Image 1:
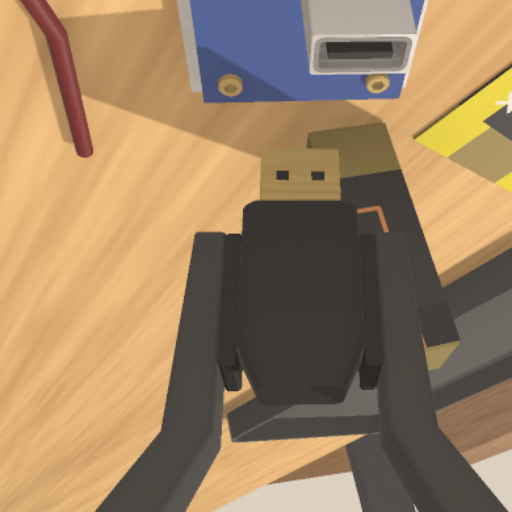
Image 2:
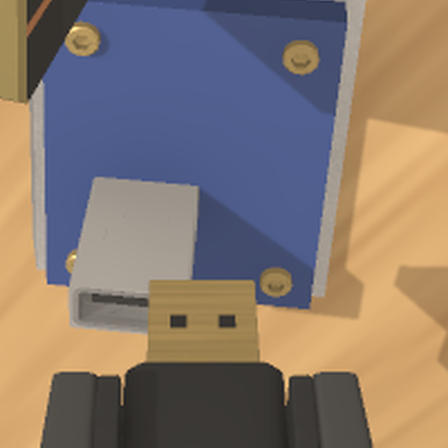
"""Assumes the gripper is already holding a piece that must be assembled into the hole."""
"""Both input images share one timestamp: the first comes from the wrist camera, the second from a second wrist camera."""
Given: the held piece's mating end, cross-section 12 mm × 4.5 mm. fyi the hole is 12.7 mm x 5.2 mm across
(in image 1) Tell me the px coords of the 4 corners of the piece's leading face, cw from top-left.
(261, 146), (338, 147), (337, 167), (262, 166)

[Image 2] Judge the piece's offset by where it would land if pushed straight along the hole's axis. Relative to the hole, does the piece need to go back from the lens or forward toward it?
Back from the lens, 13.6 mm.

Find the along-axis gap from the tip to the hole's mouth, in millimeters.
8.0 mm

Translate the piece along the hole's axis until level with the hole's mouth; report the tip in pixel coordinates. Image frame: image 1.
(295, 116)

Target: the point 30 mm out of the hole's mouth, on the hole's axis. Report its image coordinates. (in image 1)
(391, 234)

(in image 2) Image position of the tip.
(201, 291)

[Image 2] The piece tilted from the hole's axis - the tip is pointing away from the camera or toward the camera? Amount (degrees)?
toward, 6 degrees

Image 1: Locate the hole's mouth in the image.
(362, 55)

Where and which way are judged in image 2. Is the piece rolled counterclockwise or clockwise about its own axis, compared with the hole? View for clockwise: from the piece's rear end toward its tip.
counterclockwise

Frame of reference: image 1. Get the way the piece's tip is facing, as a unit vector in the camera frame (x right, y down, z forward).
[-0.03, -0.87, 0.48]

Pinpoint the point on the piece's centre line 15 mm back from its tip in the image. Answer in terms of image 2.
(204, 412)

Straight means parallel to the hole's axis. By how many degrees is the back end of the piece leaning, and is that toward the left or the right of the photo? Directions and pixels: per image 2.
6°, toward the right.

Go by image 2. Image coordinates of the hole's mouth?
(127, 311)

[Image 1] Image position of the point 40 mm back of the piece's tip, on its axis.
(301, 393)

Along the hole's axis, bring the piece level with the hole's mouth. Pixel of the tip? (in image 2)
(206, 240)

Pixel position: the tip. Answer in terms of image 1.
(300, 157)

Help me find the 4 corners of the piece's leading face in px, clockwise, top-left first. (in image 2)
(149, 278), (254, 278), (253, 303), (149, 303)
